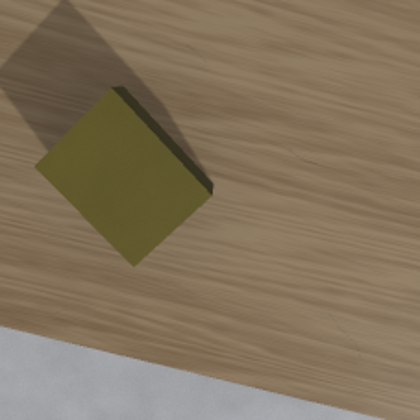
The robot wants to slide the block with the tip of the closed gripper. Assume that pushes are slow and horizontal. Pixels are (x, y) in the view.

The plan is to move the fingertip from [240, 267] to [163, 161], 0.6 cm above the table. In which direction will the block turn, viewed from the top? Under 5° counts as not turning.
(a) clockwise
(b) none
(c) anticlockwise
c
